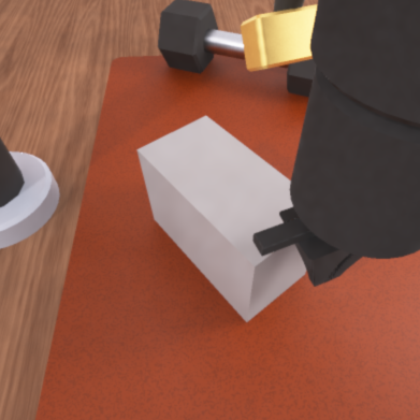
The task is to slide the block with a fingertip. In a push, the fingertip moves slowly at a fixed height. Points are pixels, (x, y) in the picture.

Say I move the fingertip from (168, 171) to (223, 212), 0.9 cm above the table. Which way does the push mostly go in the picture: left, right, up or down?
right

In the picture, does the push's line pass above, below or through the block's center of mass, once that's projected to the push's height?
Above it

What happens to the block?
It slides, and turns clockwise by about 15° (seen from above).
